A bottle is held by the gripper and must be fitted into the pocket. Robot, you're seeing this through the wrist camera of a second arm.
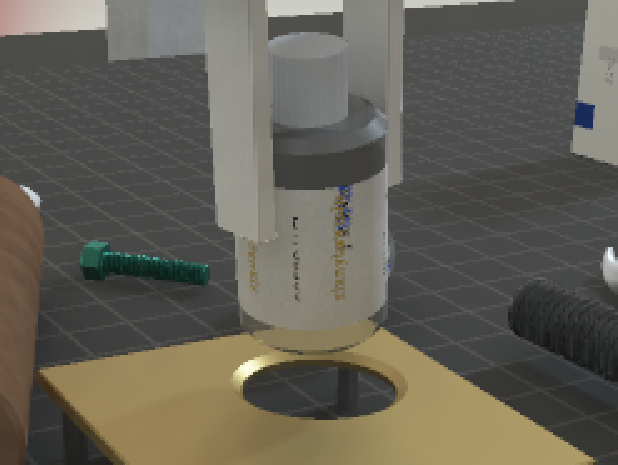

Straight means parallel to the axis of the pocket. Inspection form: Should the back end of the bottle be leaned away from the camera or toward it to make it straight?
The back end should be leaned 8° away from the camera.
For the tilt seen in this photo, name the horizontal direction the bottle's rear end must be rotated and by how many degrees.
Right, 3°
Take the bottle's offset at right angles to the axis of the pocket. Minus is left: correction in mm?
1.6 mm
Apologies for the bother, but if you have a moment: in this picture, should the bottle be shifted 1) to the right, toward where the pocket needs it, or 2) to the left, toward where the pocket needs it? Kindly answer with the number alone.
1
